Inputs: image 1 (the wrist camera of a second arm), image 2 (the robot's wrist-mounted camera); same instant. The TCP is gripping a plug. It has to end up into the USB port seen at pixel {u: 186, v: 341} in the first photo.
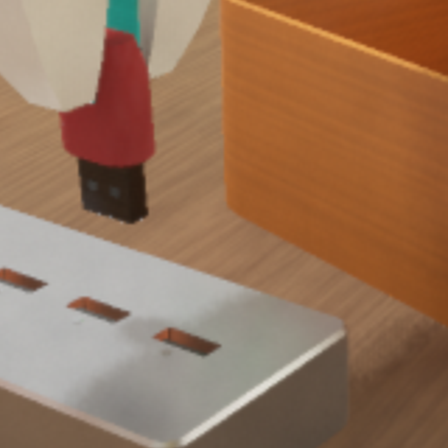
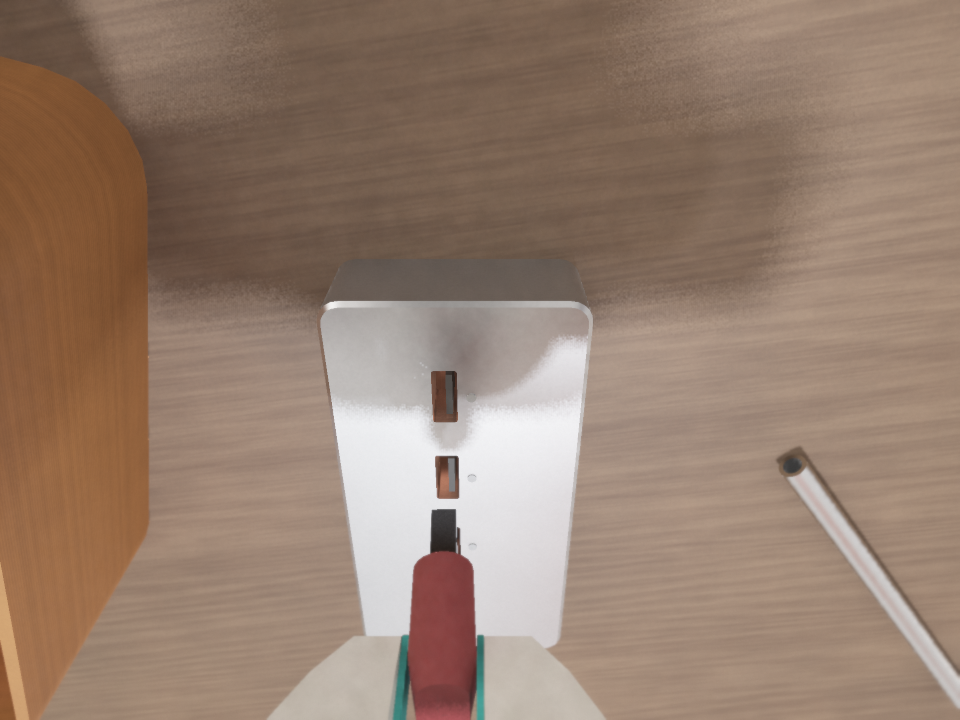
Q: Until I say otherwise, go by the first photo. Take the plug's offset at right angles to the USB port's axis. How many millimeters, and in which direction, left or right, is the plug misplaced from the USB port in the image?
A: 11.4 mm, left
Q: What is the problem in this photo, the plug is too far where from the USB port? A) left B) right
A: A
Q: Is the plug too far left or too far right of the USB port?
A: left
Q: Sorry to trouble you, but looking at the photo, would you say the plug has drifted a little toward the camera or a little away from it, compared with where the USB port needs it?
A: away
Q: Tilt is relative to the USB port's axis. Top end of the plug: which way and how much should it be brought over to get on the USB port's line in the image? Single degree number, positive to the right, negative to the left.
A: 2°
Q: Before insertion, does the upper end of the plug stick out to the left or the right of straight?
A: left
